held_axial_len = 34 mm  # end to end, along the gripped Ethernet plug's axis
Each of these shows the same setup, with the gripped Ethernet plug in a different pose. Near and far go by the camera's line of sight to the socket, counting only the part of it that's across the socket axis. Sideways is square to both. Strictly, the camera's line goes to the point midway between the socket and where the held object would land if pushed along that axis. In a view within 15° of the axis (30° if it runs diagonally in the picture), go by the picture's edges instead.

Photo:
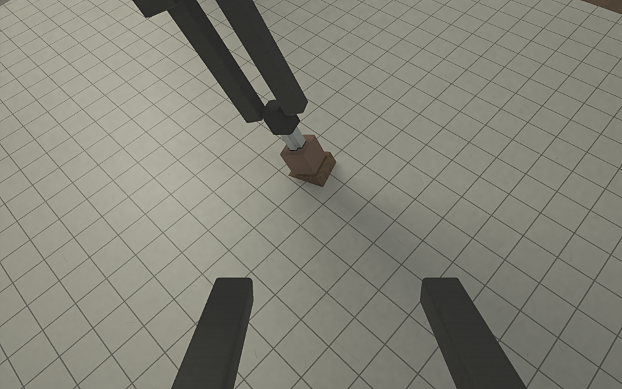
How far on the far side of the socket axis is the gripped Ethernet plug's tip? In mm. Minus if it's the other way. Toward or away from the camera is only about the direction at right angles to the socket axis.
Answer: 0.1
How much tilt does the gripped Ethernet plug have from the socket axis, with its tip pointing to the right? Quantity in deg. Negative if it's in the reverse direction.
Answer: 0
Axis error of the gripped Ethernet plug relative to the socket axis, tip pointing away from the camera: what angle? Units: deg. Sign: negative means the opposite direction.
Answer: 0
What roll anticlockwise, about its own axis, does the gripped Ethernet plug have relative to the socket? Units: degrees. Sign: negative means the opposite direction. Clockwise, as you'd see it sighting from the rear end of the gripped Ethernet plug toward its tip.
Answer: 0
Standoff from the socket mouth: 0.2 mm

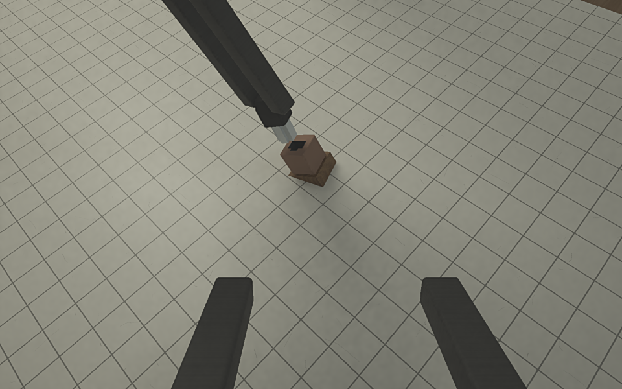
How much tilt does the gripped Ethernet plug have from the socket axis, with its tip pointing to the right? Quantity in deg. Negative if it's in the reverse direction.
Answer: -4
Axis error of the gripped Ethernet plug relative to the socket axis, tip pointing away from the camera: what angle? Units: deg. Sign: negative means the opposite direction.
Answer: -1
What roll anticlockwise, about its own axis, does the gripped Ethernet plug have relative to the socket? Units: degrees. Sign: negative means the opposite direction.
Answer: 7
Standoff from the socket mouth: 7.6 mm

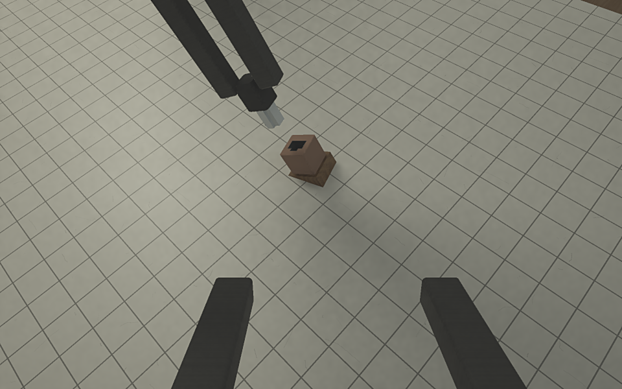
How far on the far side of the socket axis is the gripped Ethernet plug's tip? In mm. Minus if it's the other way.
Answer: -1.3
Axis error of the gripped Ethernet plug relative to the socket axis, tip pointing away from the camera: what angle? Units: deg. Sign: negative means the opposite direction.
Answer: -2
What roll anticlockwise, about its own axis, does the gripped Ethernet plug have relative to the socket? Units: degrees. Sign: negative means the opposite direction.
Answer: 1
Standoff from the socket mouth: 23.6 mm

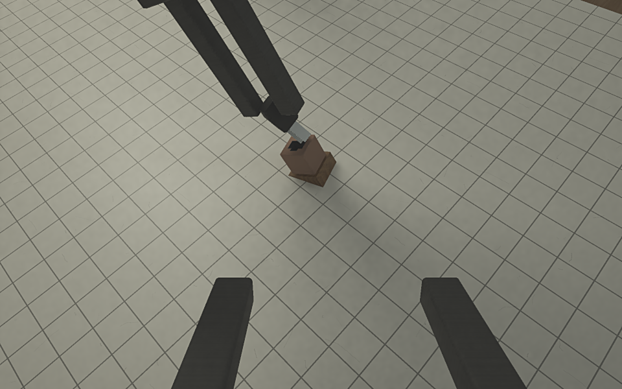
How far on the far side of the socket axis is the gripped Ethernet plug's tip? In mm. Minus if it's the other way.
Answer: -4.0
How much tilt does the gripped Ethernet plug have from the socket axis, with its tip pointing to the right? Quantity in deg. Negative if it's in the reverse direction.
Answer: 17
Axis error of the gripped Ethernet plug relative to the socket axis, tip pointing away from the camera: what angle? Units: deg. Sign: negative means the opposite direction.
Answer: -7
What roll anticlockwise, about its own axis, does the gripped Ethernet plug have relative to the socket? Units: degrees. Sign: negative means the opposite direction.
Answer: -30
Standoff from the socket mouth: 5.1 mm

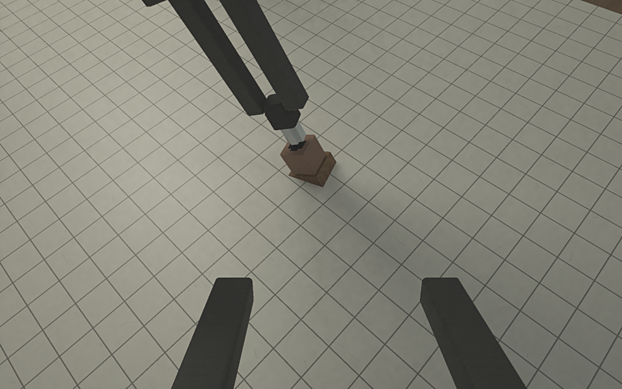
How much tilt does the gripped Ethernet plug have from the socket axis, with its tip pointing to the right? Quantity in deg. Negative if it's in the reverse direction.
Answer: -2
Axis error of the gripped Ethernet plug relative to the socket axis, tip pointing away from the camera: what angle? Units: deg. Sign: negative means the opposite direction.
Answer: 2
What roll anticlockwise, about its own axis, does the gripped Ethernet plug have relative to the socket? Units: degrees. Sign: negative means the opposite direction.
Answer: 10
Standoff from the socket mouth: 4.0 mm

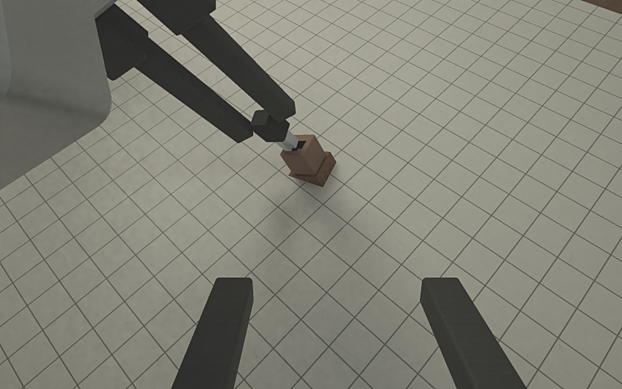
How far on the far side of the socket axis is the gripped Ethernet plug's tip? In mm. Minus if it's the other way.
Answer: 2.3
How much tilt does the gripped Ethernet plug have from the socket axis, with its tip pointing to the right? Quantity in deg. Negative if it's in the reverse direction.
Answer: 12
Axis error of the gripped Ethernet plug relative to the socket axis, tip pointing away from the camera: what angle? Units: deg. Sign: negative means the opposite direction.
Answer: 11
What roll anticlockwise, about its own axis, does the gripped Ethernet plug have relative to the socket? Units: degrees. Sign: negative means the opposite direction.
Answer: 1
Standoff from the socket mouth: 1.6 mm

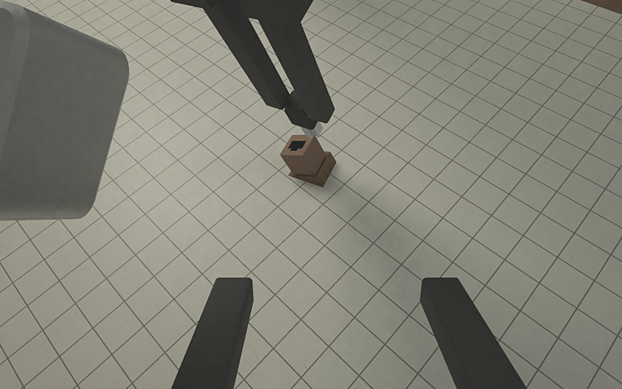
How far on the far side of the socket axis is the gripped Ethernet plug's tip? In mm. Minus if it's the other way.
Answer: -6.2
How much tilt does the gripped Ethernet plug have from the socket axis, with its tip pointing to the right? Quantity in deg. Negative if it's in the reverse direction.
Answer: 0
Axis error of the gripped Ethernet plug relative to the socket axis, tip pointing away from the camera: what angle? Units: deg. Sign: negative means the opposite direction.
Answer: 22
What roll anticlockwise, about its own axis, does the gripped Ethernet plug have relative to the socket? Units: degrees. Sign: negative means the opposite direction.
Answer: -8
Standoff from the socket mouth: 7.1 mm

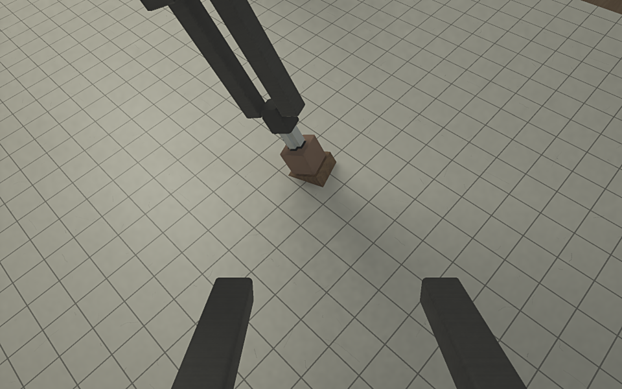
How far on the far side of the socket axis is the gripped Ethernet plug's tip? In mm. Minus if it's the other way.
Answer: 0.0
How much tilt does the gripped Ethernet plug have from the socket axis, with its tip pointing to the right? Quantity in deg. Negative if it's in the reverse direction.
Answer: 0
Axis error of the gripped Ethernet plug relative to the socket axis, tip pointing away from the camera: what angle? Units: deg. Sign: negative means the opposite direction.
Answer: 0
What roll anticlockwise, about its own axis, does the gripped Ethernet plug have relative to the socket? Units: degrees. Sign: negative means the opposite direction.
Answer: 0
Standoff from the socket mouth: 1.3 mm
